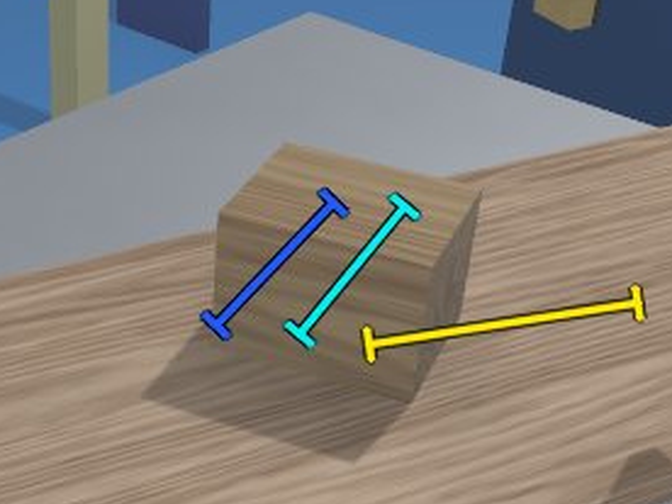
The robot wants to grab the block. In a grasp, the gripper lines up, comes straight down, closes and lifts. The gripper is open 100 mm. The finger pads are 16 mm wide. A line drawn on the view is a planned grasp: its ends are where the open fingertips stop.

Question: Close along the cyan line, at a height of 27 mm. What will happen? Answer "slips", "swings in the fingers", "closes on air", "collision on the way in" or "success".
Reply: success
